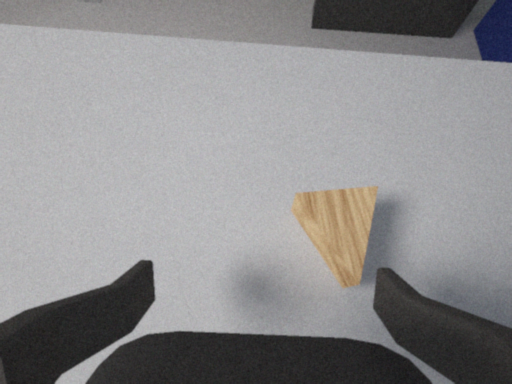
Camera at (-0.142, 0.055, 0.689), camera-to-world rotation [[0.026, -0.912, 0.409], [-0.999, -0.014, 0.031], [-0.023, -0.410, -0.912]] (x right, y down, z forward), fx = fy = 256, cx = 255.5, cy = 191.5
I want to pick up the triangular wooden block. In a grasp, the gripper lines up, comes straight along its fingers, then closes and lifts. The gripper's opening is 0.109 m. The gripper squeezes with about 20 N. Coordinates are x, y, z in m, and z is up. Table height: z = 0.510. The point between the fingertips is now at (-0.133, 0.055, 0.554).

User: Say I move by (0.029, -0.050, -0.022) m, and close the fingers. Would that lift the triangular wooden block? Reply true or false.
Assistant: true
